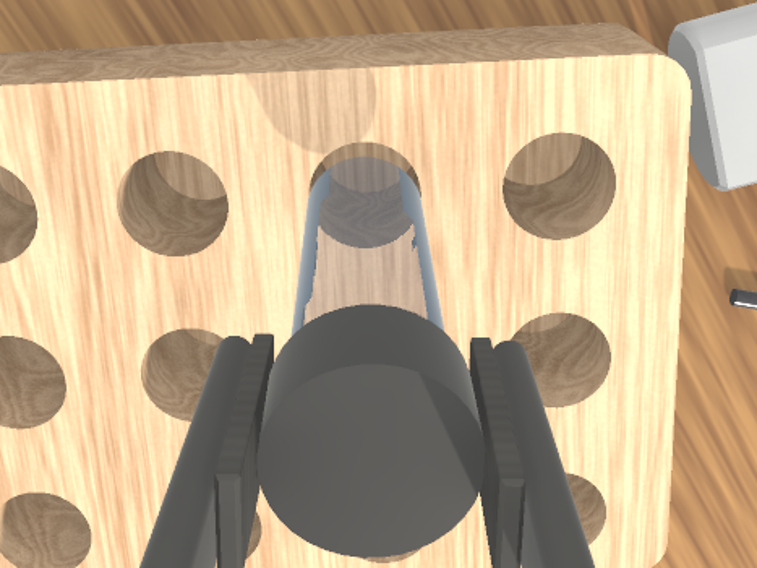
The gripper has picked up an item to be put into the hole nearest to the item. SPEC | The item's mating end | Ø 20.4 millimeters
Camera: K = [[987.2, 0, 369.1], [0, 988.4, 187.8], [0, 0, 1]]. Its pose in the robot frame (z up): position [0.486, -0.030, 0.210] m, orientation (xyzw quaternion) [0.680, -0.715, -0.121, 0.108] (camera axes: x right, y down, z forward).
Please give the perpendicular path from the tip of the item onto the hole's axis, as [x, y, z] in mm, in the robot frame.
[-0.9, 0.1, 0.0]
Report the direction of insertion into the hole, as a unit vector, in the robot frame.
[0.00, 0.00, -1.00]
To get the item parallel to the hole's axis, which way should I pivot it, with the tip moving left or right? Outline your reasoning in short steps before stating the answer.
Tip at [364, 209]
50 mm back along its center line: [368, 349]
If it were straight, that would be at [358, 340]
The difference has a component of 10.1 px right
At about 7.68 px/mm, that's 10.1 / 7.68 = 1.3 mm
Its back end leans asin(1.3 / 50) = 1° that way, so its tip points left
Answer: Right
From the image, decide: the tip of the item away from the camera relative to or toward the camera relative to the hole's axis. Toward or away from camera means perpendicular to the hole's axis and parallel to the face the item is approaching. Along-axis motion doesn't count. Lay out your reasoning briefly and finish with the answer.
Tip at [364, 209], hole at [364, 196]
Gap along the axis ≈ 9.7 mm
Pushed straight in, it lands at [365, 191]
Its miss has a component of 4.4 px toward the camera
Scale that way ≈ 5.05 px/mm
Offset = 4.4 / 5.05 = 0.9 mm
Answer: Toward
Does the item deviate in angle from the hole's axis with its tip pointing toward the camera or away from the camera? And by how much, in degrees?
Toward, 1°
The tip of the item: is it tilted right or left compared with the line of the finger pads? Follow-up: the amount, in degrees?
Left, 1°
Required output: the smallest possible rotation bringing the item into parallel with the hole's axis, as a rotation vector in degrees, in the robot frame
[-1, 2, 0]
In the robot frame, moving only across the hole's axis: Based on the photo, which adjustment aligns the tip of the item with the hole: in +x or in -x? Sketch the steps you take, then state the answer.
Move right ≈ 0.0 mm, along [-0.09, -1.00, 0.00]
Move away from the camera ≈ 0.9 mm, along [-1.00, 0.09, 0.00]
x: 0.0 × -0.09 + 0.9 × -1.0 = -0.9 mm
Answer: -x
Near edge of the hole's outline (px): [367, 141]
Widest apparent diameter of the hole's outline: 112 px
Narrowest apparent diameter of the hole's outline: 106 px
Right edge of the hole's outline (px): [421, 198]
